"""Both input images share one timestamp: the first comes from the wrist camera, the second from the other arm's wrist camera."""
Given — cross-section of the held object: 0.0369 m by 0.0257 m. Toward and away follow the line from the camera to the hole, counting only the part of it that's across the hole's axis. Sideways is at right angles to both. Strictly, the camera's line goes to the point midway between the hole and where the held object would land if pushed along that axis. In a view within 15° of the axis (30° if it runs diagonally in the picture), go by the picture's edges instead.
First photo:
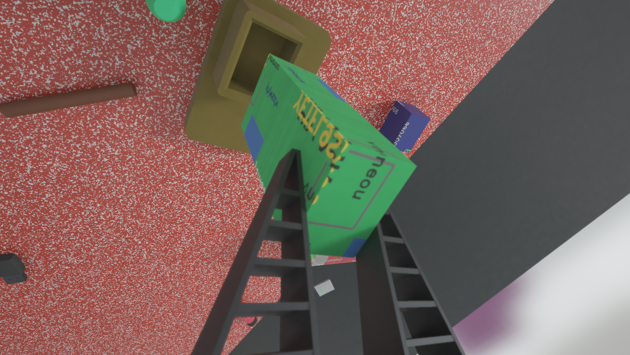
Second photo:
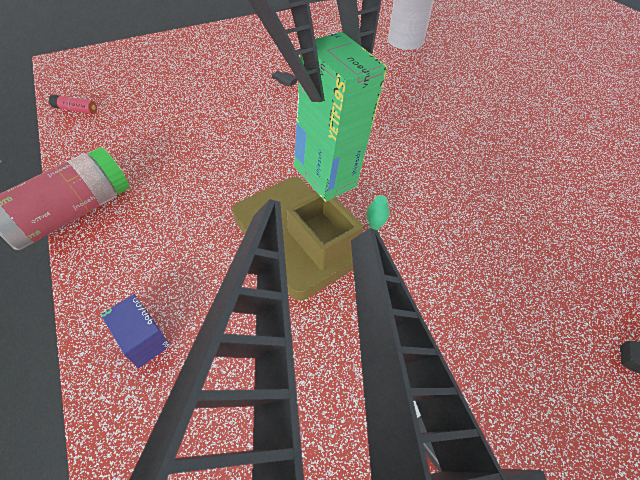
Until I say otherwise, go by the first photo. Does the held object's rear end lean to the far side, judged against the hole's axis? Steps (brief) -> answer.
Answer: Tip at (278, 100)
50 mm back along its center line: (311, 149)
If it were straight, that would be at (310, 158)
The difference has a component of 7.5 px to the near side
At about 2.05 px/mm, that's 7.5 / 2.05 = 3.7 mm
Its rear end leans asin(3.7 / 50) = 4° that way, so its tip points to the far side
So: no
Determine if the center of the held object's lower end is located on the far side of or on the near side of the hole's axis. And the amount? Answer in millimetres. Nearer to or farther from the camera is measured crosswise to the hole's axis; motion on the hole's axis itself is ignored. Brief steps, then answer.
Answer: The first photo: tip at (278, 100), hole at (263, 67)
The second photo: tip at (324, 176), hole at (324, 216)
Let g be the gap along the axis, d the offset away from the first photo's camera, and s the offset to the right in the first photo
s ≈ -1.2 mm
In the first photo it looks 16.6 mm out along the axis: 0.39 g + 0.92 d + 0.01 s = 16.6
In the second photo it looks 27.0 mm out along the axis: 0.65 g - 0.76 s = 27.0
Solving: g = 40.1 mm, d = 1.0 mm
So: far side, 1.0 mm
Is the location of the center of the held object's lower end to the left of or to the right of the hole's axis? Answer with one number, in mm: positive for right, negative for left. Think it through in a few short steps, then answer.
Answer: Tip at (278, 100), hole at (263, 67)
Gap along the axis ≈ 40.0 mm
Pushed straight in, it lands at (262, 69)
Its miss has a component of 2.1 px left
Scale that way ≈ 1.72 px/mm
Offset = 2.1 / 1.72 = 1.2 mm
So: -1.2
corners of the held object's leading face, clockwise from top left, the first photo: (269, 53), (316, 75), (286, 139), (240, 125)
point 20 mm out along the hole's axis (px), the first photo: (270, 81)
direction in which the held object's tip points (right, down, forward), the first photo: [-0.35, -0.55, 0.76]
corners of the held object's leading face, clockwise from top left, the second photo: (293, 166), (324, 153), (356, 186), (325, 202)
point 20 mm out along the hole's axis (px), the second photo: (325, 198)
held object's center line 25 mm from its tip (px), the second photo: (329, 148)
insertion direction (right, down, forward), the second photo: [-0.01, 0.61, 0.79]
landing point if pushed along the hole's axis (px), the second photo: (322, 215)
